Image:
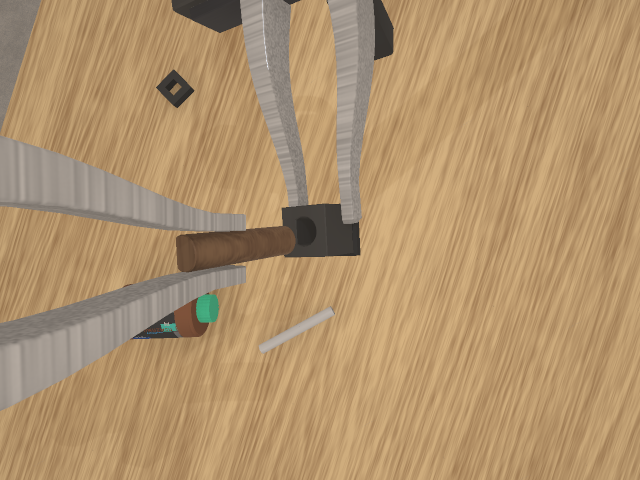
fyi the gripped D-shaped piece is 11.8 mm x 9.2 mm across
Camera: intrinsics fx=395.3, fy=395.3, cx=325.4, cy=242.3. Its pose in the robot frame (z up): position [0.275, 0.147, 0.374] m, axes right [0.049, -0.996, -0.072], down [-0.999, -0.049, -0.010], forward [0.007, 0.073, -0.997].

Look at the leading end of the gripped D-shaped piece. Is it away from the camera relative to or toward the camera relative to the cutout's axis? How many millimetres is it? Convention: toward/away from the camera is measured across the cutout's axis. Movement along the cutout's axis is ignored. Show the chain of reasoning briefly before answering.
Tip at (284, 240), cutout at (303, 231)
Gap along the axis ≈ 8.1 mm
Pushed straight in, it lands at (295, 239)
Its miss has a component of 8.3 px away from the camera
Scale that way ≈ 1.98 px/mm
Offset = 8.3 / 1.98 = 4.2 mm
Final answer: Away, 4.2 mm
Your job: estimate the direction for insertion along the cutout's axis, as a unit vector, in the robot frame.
[0.07, -0.42, -0.90]
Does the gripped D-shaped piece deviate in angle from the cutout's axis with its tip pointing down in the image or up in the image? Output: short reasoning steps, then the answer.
Tip at (284, 240)
30 mm back along its center line: (229, 247)
If it were straight, that would be at (233, 243)
The difference has a component of 3.8 px down in the image
At about 2.91 px/mm, that's 3.8 / 2.91 = 1.3 mm
Its rear end leans asin(1.3 / 30) = 2° that way, so its tip points up in the image
Final answer: Up
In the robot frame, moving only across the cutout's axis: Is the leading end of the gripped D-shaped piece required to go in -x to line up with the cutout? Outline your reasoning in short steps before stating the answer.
Move down in the image ≈ -3.2 mm, along [-0.99, -0.10, -0.04]
Move away from the camera ≈ -4.2 mm, along [-0.07, 0.90, -0.43]
x: -3.2 × -0.99 + -4.2 × -0.07 = 3.5 mm
Final answer: No
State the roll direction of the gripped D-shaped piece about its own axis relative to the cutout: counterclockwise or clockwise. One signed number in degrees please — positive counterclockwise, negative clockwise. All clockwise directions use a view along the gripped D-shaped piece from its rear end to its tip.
-4
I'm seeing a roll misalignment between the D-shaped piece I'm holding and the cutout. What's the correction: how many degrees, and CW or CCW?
4° CCW
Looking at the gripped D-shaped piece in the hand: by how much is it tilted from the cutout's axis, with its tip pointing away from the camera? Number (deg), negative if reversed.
-4
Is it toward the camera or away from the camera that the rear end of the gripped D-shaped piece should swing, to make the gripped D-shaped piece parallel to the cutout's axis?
Toward
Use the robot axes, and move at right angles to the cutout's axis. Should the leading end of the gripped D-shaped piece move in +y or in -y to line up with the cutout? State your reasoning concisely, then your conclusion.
Move down in the image ≈ -3.2 mm, along [-0.99, -0.10, -0.04]
Move away from the camera ≈ -4.2 mm, along [-0.07, 0.90, -0.43]
y: -3.2 × -0.1 + -4.2 × 0.9 = -3.5 mm
Final answer: -y
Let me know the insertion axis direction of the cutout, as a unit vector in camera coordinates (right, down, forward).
[0.49, -0.04, 0.87]
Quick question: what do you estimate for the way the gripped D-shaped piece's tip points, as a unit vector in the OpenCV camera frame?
[0.54, -0.09, 0.83]
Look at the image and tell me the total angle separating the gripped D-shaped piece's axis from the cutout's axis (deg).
4°
